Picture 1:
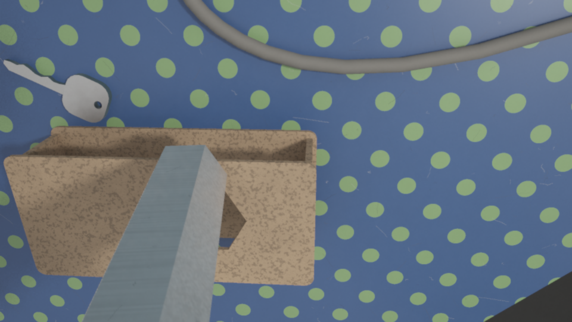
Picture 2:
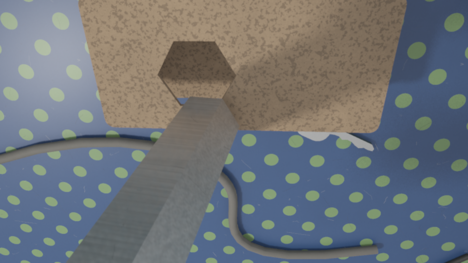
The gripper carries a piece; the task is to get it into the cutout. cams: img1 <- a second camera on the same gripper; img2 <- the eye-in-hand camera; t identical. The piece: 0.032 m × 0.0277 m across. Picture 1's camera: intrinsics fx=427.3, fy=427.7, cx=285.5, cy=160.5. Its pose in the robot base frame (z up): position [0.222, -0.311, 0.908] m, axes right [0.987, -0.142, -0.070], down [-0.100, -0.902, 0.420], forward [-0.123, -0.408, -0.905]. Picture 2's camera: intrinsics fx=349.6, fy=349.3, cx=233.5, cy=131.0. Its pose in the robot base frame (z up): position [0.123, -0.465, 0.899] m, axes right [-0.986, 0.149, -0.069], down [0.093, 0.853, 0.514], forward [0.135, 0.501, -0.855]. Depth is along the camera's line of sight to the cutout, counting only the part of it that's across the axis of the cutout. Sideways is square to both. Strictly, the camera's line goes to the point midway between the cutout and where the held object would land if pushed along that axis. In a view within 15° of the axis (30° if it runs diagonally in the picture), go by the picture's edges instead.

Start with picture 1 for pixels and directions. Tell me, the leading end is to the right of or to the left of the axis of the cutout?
left
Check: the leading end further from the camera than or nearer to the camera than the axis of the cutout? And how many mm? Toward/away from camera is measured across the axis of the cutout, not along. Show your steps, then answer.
Picture 1: leading end at (189, 174), cutout at (205, 219)
Picture 2: leading end at (208, 122), cutout at (196, 75)
Let g be the gap along the axis, d the offset away from picture 1's camera, and s the offset to the right in picture 1
s ≈ -15.3 mm
In picture 1 it looks -14.7 mm out along the axis: 0.58 g + 0.81 d + 0.05 s = -14.7
In picture 2 it looks 18.8 mm out along the axis: 0.41 g - 0.91 d - 0.05 s = 18.8
Solving: g = 2.2 mm, d = -18.8 mm
=> nearer, 18.8 mm
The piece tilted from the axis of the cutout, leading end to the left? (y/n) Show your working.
Leading end at (189, 174)
50 mm back along its center line: (167, 245)
If it were straight, that would be at (145, 245)
The difference has a component of 19.8 px to the right
At about 3.2 px/mm, that's 19.8 / 3.2 = 6.2 mm
Its tail end leans asin(6.2 / 50) = 7° that way, so its leading end points to the left
=> yes
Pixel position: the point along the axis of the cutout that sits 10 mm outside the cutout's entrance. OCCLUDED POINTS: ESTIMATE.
(200, 232)
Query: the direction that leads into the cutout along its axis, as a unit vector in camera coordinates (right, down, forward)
[0.07, -0.42, 0.90]
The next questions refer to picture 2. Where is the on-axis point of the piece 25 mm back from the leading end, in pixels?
(192, 149)
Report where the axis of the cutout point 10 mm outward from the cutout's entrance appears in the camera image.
(192, 83)
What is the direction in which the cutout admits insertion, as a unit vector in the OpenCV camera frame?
[0.07, -0.51, 0.85]
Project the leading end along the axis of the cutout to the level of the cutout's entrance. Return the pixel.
(208, 120)
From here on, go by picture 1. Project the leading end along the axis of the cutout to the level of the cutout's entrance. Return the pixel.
(190, 172)
